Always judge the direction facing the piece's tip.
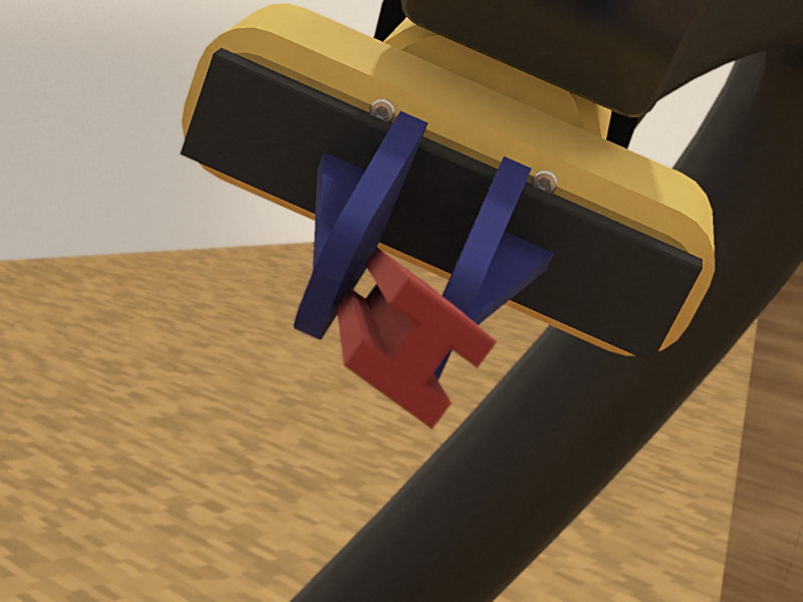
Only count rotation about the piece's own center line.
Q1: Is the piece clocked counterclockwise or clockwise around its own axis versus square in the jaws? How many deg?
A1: Clockwise, 13°
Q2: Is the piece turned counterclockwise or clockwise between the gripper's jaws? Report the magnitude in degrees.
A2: Clockwise, 13°
